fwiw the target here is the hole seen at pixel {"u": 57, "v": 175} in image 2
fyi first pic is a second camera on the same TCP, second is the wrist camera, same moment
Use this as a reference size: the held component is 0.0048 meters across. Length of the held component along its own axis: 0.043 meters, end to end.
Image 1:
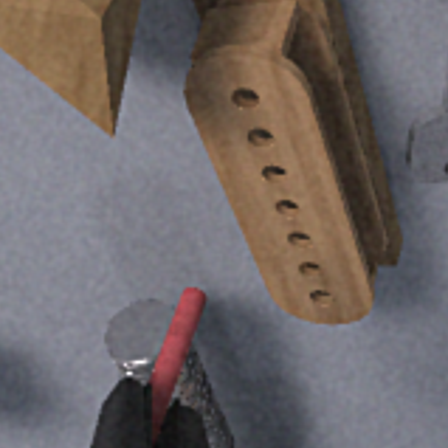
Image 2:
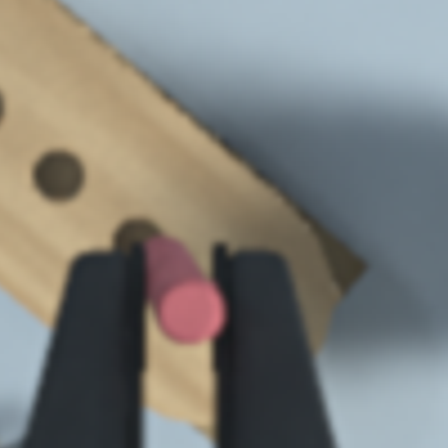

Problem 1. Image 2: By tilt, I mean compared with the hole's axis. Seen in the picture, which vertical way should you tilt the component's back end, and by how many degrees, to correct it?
Down, 1.5°
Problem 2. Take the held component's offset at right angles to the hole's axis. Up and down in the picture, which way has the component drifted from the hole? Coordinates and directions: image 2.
Down
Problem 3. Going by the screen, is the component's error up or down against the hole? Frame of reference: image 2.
The error is down on the screen.
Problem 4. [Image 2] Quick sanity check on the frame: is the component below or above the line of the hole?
Below
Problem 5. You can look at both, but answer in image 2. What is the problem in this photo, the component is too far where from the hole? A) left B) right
B
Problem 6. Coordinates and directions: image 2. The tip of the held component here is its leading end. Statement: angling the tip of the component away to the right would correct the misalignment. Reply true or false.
true
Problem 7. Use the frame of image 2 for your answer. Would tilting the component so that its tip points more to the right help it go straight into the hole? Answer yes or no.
yes
